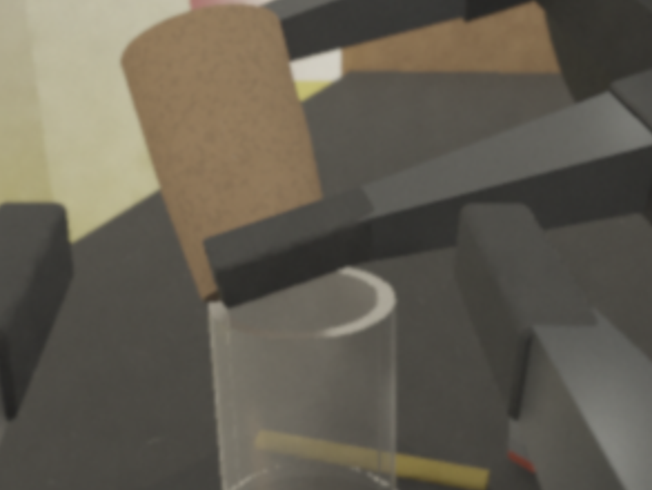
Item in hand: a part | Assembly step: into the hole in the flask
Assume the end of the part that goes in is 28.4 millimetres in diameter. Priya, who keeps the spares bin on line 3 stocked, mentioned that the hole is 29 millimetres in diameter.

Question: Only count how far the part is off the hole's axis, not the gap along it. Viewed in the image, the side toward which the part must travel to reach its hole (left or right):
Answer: Right

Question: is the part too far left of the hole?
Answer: yes

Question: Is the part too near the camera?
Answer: Yes

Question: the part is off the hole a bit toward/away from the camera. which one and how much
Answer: toward, 8.3 mm

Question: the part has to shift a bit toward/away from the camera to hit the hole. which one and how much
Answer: away, 8.3 mm

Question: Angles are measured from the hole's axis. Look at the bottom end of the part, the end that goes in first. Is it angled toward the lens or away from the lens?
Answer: toward

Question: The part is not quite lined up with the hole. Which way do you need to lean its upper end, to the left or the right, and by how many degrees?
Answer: To the right, 14°

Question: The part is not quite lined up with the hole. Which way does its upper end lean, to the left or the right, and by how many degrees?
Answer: To the left, 14°

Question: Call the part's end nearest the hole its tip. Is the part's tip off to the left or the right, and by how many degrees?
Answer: The right, 14°
